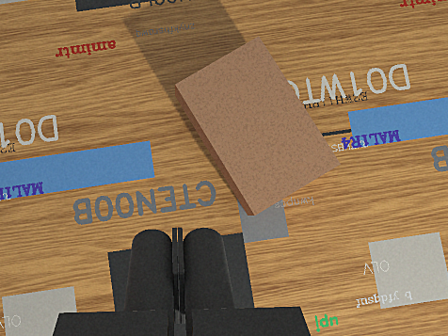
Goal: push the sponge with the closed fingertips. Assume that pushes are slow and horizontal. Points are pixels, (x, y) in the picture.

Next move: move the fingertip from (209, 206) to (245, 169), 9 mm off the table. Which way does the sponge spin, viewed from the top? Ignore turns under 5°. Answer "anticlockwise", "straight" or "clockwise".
anticlockwise
